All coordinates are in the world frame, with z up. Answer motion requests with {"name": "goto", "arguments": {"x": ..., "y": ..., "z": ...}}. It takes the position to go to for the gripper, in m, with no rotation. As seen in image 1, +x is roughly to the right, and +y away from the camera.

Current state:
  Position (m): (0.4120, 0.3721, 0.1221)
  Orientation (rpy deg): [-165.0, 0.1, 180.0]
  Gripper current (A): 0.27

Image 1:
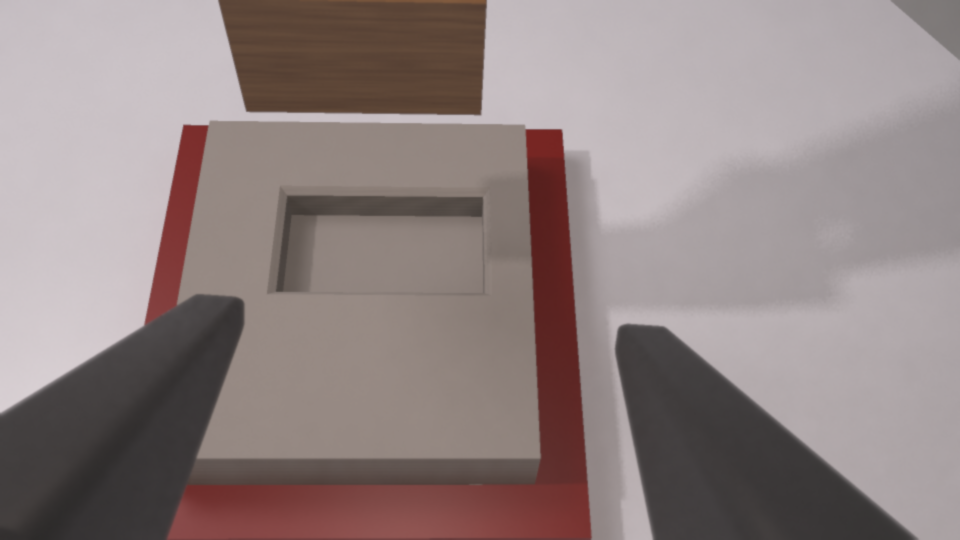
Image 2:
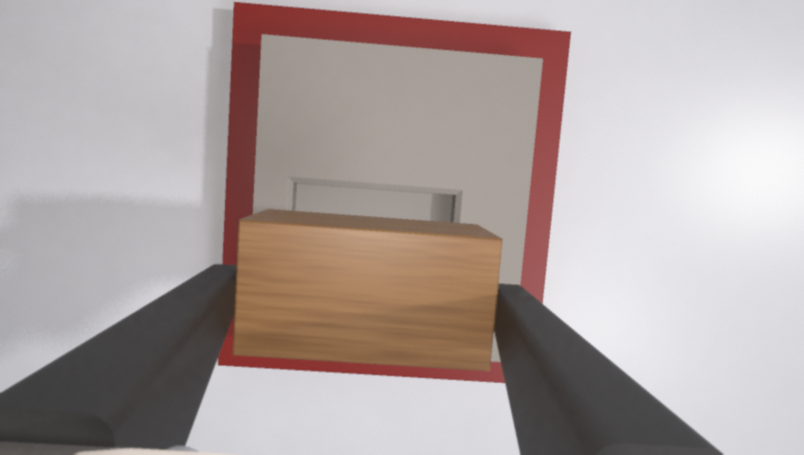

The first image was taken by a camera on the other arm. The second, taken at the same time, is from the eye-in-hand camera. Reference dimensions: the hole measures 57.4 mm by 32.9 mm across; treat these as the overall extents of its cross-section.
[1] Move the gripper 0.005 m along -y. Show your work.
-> Now at (0.4120, 0.3721, 0.1221)
Move by (0.0000, -0.0050, 0.0000)
x: 0.4120 + 0.0000 = 0.4120
y: 0.3721 - 0.0050 = 0.3671
z: 0.1221 + 0.0000 = 0.1221
Final answer: {"name": "goto", "arguments": {"x": 0.4120, "y": 0.3671, "z": 0.1221}}
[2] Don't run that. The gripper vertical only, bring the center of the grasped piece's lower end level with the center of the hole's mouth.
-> {"name": "goto", "arguments": {"x": 0.4120, "y": 0.3721, "z": 0.0556}}
